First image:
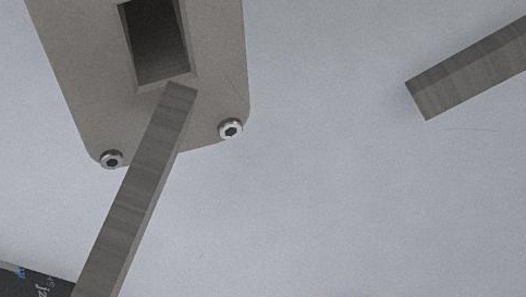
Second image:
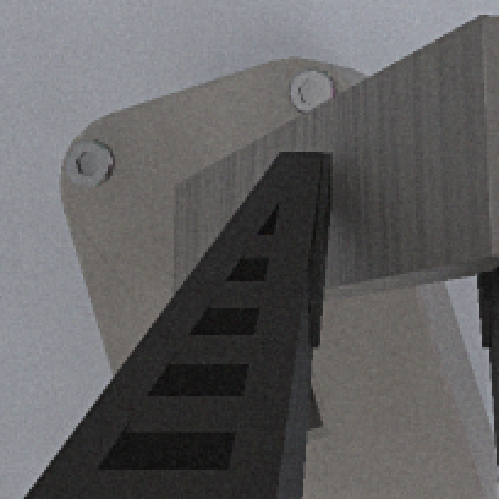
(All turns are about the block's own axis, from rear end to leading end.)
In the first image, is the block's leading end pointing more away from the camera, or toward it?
away
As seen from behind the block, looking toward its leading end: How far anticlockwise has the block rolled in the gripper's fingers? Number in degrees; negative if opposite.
2
